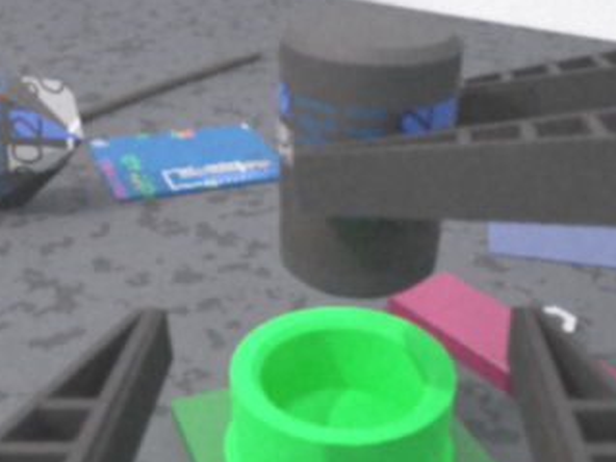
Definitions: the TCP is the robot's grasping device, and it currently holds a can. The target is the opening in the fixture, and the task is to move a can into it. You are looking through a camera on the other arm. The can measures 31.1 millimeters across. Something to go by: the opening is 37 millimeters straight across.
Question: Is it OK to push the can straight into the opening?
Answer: Yes. It's lined up and straight, so push it straight in.

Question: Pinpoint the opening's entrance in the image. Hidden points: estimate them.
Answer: (344, 368)

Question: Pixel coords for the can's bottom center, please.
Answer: (357, 263)

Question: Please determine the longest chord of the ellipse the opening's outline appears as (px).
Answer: 169

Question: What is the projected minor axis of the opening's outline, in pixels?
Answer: 101

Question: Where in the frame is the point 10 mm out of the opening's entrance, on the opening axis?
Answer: (346, 330)

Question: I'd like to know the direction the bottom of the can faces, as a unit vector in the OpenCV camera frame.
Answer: [-0.05, 0.81, 0.58]

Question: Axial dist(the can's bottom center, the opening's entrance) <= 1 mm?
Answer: No

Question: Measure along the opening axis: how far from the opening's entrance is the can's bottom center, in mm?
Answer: 26.4 mm

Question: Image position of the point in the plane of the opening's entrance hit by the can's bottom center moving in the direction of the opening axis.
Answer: (351, 369)
